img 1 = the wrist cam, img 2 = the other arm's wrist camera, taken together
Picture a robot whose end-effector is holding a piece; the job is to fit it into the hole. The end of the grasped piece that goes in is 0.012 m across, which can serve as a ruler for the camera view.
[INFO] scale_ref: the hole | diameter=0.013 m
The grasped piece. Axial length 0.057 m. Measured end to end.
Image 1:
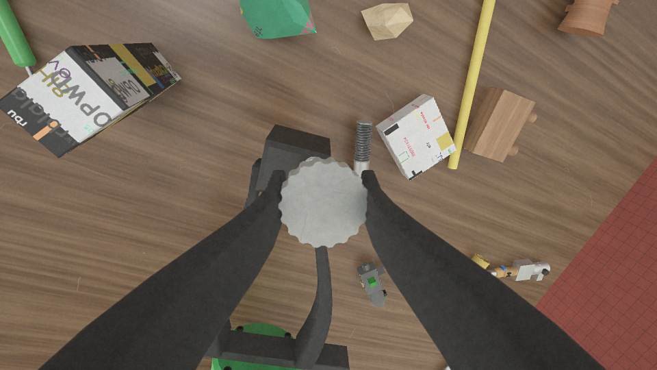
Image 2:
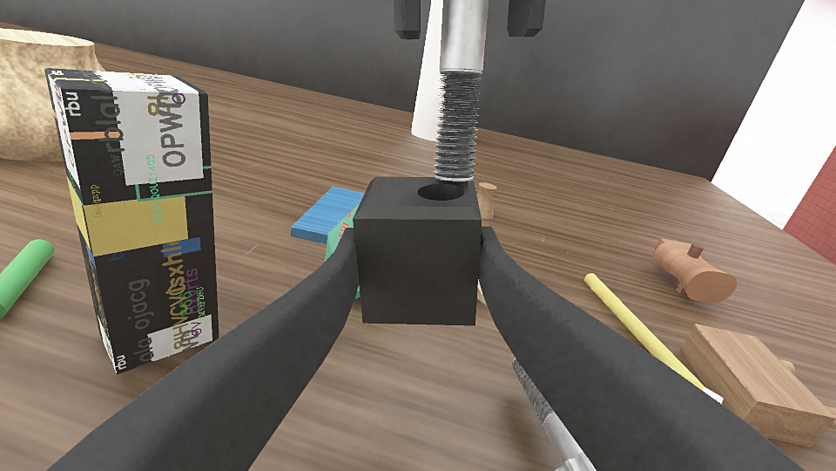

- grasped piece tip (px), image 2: (453, 178)

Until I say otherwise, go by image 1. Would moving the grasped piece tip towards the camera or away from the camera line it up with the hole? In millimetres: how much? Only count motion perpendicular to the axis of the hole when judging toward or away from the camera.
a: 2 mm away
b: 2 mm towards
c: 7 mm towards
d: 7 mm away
d
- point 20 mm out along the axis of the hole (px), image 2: (441, 117)
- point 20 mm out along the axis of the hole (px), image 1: (300, 197)

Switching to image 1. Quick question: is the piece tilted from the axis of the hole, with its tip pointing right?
no

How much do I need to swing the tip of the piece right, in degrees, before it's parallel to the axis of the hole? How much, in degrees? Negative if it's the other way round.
+4
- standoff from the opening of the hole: 1 mm
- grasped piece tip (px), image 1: (314, 168)
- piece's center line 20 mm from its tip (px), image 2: (458, 106)

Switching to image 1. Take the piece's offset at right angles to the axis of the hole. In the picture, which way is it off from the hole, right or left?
right

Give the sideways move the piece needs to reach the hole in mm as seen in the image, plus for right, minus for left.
-5 mm
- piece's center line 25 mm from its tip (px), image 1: (317, 181)
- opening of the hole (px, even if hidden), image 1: (303, 180)
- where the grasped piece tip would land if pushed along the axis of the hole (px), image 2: (453, 182)
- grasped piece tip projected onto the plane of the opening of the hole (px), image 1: (314, 167)
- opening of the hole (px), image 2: (440, 191)

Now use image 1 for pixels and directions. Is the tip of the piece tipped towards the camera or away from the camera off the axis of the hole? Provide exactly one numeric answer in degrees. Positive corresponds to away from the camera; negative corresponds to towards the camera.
+8

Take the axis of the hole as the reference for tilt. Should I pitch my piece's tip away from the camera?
No.
